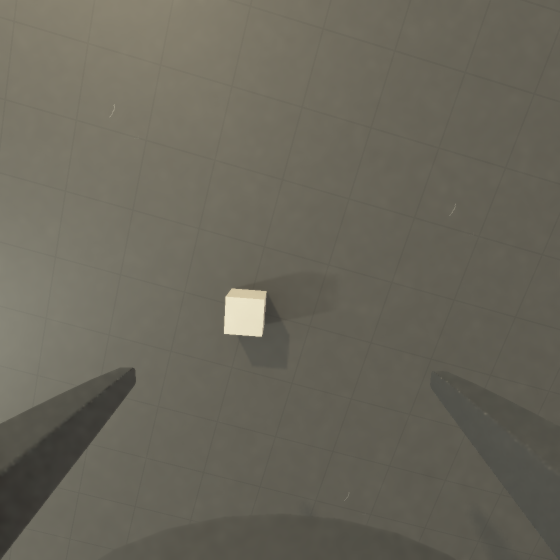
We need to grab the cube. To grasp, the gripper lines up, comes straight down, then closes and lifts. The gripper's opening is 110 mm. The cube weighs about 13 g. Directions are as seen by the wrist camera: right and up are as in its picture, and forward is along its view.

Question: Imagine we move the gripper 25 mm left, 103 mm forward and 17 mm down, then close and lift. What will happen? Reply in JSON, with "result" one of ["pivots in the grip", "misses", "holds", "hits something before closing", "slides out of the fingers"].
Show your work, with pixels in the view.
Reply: Open fingertips: (165, 356) and (325, 358)
Their height above the table: 12 mm
Way in: clear.
Between the pads: nothing. They close 16 mm to the side of it.
Answer: {"result": "misses"}
